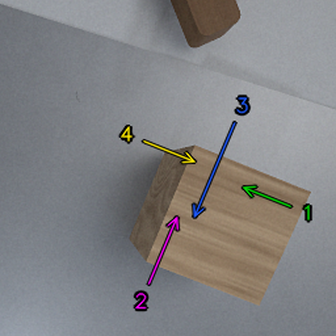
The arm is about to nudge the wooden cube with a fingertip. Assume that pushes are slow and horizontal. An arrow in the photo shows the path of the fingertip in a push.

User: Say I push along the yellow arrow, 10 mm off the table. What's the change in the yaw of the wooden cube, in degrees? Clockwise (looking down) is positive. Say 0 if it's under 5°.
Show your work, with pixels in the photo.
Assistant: The push goes from (143, 141) to (193, 161).
In the photo, it goes mostly right.
The center of mass is at (205, 218). Projected to the push's height, it's at (194, 214).
The push's line passes above the center of mass.
Pushing right, above the center of mass, turns it clockwise.
Answer: 25
